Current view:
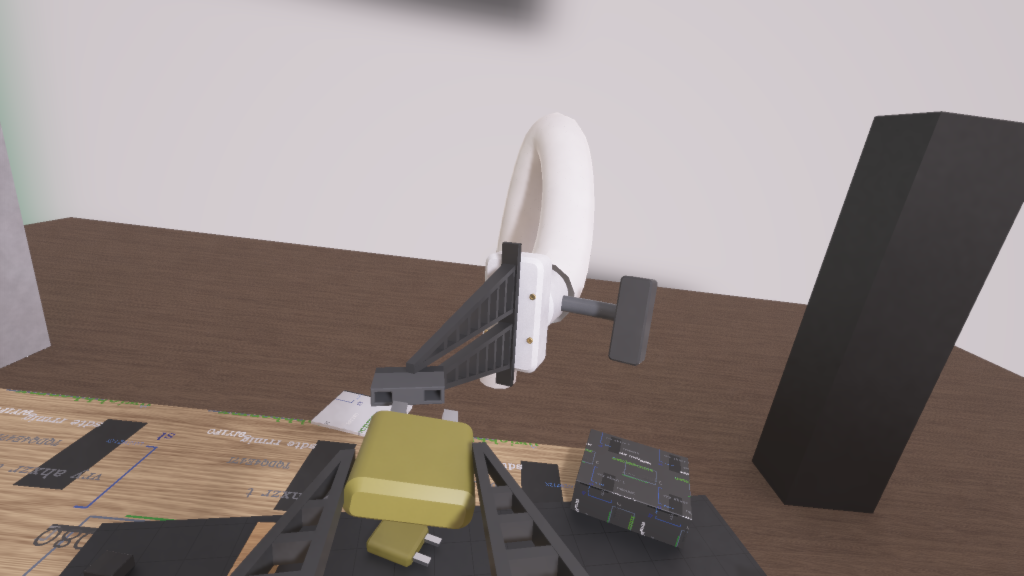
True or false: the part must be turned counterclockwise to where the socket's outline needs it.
True

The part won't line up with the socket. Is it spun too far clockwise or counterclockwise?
It's spun 10.8° too far clockwise.

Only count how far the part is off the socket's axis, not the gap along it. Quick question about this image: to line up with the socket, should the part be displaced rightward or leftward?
It should be displaced leftward.

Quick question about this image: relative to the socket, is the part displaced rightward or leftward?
It's displaced rightward.

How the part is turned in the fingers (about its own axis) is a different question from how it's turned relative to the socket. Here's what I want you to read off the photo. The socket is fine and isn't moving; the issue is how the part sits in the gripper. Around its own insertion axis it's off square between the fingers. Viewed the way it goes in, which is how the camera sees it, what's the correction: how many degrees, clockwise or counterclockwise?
10.8 degrees counterclockwise

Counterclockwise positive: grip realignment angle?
+10.8°

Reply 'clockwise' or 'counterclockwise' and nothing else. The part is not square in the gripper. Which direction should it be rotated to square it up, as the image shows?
counterclockwise

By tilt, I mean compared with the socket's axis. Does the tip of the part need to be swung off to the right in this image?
No.

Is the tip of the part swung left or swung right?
It's swung right.
